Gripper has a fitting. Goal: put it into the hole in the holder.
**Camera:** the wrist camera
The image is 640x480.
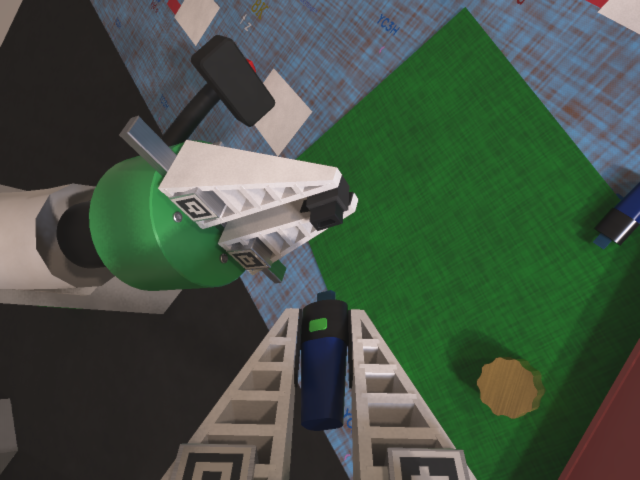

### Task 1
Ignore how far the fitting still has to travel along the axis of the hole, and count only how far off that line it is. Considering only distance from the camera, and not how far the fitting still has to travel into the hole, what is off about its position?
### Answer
It is too close to the camera
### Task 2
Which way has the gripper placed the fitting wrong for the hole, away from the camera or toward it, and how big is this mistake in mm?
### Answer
Toward the camera, 3 mm.
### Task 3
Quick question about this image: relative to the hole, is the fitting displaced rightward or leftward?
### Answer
It's displaced rightward.
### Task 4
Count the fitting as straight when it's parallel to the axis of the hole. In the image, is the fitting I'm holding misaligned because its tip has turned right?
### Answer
No
